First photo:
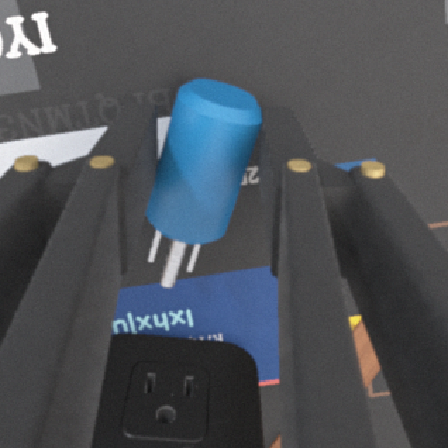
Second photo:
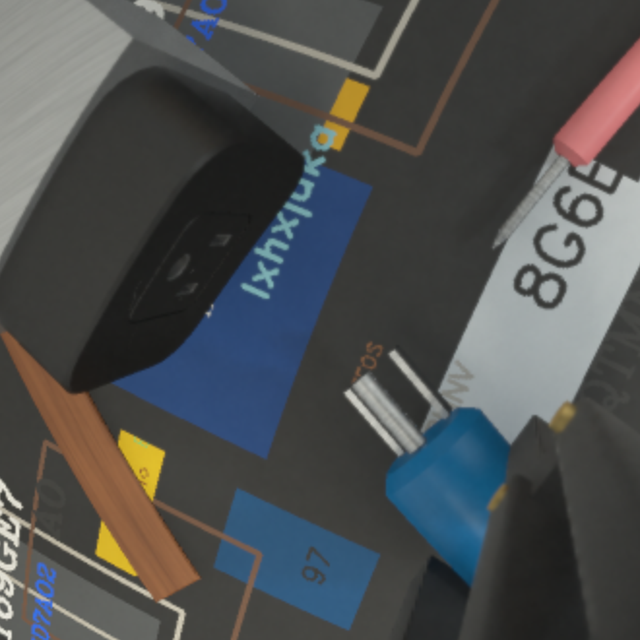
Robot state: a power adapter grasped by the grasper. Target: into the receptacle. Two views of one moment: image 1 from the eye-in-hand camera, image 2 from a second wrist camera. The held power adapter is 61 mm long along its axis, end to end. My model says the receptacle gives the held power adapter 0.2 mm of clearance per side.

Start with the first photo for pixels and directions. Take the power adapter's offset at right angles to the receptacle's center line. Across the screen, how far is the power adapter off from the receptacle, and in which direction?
4.3 mm to the left
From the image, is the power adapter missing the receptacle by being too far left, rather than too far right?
Yes
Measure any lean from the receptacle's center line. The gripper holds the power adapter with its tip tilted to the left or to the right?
The tip is tilted to the left.
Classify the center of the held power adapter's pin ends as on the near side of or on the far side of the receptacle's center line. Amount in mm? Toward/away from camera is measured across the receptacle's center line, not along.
Far side, 8.5 mm
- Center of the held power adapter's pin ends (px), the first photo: [168, 271]
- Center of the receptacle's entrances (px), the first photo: [167, 398]
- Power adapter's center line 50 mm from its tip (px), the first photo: [213, 128]
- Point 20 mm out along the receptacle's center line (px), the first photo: [173, 347]
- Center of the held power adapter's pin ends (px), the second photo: [365, 372]
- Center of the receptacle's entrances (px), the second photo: [192, 266]
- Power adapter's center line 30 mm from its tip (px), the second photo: [460, 481]
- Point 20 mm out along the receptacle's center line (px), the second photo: [263, 329]
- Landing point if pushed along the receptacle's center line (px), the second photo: [222, 247]
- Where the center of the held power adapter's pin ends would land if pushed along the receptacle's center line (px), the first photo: [157, 375]
